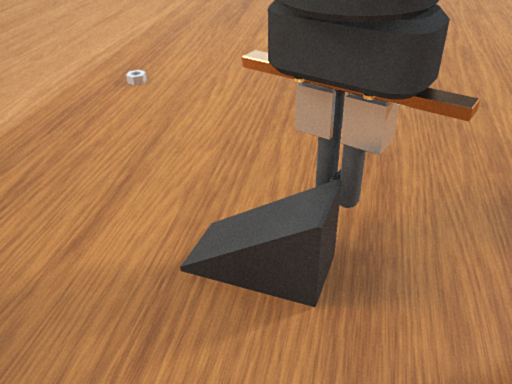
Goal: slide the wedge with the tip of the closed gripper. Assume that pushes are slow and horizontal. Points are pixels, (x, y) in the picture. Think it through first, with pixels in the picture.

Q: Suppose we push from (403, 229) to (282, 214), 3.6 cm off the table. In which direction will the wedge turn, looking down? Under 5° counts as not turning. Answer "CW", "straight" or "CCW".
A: Center of mass: (277, 243)
The line of the push goes through the center of mass.
That leaves almost no lever to turn it.
Answer: straight
